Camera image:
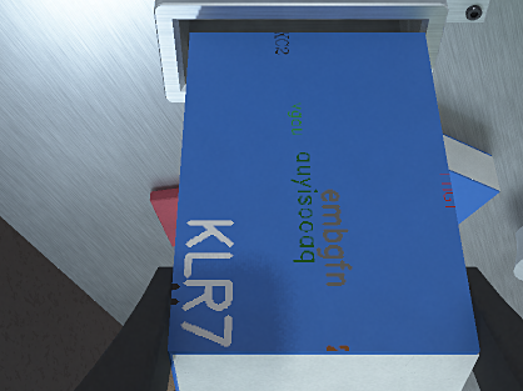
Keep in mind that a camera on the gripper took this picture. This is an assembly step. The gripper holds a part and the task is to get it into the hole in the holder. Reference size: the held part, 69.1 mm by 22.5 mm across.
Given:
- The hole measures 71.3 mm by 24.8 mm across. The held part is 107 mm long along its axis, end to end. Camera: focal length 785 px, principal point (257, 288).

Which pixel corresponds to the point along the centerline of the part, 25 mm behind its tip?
(308, 120)

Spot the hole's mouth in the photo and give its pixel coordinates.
(298, 57)

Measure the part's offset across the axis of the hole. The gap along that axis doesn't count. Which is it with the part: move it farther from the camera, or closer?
Move it closer to the camera, 1.4 mm.

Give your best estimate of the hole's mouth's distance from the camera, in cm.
25.0 cm

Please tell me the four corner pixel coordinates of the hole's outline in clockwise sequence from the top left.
(178, 23), (422, 23), (409, 87), (184, 87)

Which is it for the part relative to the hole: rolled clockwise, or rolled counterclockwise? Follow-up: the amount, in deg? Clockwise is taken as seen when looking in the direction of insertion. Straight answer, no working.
0°

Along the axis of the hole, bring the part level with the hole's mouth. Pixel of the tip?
(305, 60)

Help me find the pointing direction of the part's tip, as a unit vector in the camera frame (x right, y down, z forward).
[0.00, -0.84, 0.54]

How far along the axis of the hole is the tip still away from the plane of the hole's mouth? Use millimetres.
0.4 mm

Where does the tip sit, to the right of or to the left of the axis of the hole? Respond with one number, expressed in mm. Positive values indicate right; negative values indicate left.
+2.0

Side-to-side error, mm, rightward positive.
2.0 mm

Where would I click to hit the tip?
(305, 61)

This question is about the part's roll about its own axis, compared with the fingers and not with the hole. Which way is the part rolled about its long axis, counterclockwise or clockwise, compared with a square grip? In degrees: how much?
0°
